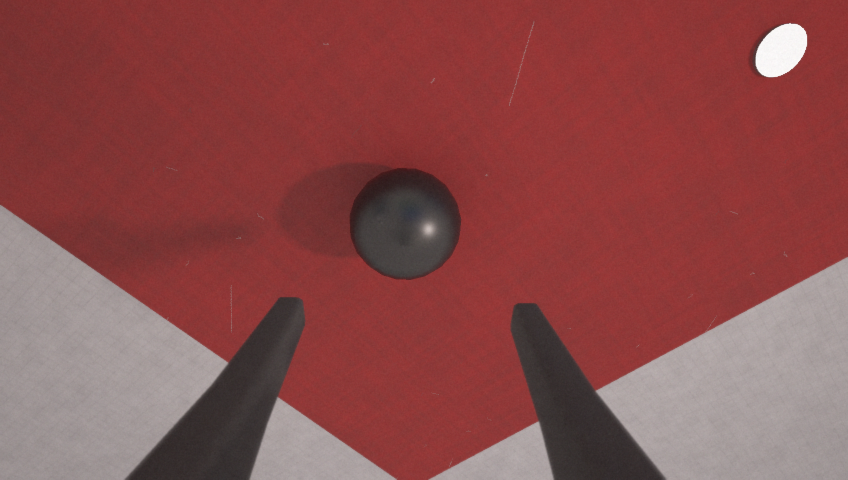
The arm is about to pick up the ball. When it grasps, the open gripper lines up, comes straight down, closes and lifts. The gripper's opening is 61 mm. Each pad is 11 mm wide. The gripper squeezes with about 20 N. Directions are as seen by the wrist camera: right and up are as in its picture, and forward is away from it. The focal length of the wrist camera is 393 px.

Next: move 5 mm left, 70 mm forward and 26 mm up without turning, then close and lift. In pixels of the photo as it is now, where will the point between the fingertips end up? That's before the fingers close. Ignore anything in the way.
(403, 230)

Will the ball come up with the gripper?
Yes.

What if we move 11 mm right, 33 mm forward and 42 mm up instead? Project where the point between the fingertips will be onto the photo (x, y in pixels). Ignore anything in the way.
(442, 185)

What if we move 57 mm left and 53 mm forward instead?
(279, 290)

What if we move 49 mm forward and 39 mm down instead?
(413, 384)

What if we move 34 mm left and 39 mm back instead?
(225, 351)
